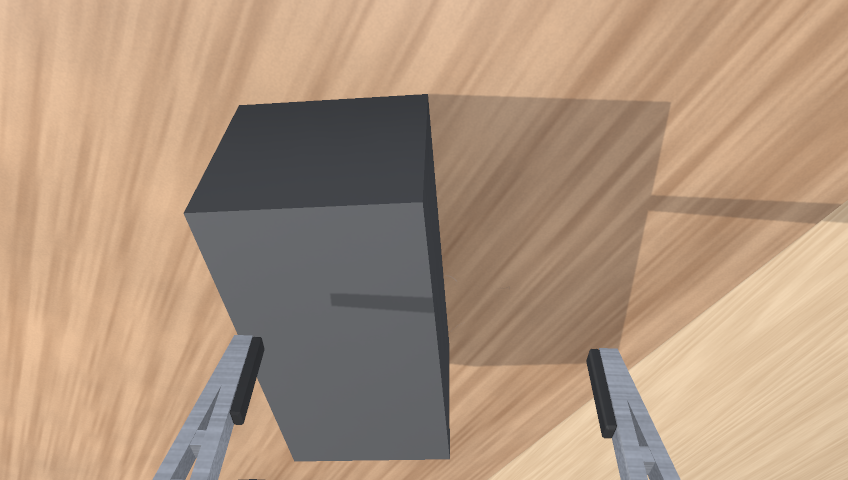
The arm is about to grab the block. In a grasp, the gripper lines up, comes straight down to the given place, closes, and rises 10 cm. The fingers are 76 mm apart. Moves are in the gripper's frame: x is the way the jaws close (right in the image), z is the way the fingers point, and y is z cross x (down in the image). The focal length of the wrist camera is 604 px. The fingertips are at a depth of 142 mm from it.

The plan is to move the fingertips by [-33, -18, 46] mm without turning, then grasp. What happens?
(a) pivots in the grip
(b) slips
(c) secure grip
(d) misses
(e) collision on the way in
c

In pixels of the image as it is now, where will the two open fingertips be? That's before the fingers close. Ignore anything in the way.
[169, 163] and [448, 172]

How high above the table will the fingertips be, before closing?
18 mm

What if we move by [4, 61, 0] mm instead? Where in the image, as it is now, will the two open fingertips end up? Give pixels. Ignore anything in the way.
[309, 470] and [560, 479]

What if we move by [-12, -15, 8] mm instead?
[207, 273] and [539, 284]

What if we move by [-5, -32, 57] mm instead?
[276, 101] and [557, 110]

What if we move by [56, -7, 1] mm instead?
[506, 328] and [840, 340]

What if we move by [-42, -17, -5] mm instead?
[44, 302] and [406, 315]

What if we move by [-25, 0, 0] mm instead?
[157, 338] and [480, 350]

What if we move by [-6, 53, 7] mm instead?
[276, 433] and [528, 442]

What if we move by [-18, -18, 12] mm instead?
[186, 251] and [516, 262]
